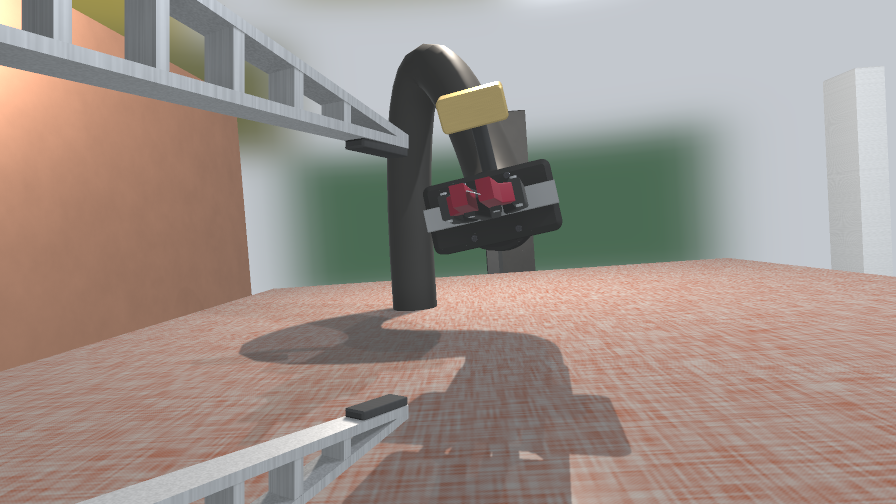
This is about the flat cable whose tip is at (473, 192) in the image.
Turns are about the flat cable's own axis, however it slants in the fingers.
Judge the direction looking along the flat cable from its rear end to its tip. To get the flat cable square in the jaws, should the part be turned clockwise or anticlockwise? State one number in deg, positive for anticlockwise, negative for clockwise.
-28

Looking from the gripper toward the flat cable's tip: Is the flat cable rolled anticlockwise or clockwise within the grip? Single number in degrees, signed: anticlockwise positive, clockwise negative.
28

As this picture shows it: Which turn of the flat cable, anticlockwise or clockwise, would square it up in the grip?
Anticlockwise

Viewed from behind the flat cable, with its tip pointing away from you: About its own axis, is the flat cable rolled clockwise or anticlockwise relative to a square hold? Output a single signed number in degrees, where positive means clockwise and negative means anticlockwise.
-28
